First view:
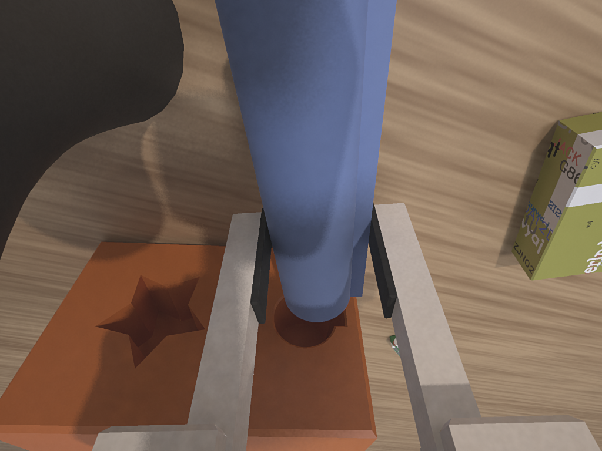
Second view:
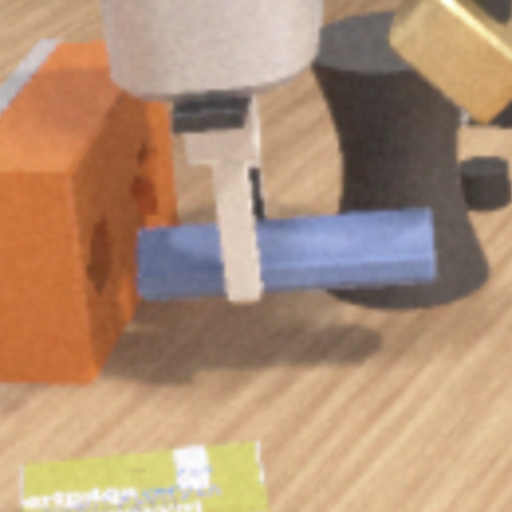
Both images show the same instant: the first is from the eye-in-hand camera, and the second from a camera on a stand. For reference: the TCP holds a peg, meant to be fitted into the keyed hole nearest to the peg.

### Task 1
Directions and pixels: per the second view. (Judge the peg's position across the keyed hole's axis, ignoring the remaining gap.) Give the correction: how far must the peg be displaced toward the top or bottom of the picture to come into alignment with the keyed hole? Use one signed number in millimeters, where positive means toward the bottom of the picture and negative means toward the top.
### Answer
-3 mm

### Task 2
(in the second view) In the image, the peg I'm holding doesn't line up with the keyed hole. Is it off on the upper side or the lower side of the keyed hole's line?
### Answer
lower

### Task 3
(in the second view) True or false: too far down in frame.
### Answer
True

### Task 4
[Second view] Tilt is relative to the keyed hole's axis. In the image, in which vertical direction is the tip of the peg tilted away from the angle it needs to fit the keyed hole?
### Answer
Down

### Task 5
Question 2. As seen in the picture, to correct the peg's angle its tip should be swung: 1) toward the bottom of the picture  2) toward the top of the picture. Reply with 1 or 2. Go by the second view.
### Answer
2

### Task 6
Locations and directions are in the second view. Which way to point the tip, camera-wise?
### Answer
Away from the camera.

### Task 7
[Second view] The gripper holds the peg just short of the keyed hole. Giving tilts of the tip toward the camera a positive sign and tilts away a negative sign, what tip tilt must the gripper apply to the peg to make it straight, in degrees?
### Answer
-6.2°

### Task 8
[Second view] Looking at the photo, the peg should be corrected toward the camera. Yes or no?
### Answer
No

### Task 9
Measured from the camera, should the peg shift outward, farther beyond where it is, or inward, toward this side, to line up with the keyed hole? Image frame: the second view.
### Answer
Outward

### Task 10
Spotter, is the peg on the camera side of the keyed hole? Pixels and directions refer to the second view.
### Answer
Yes
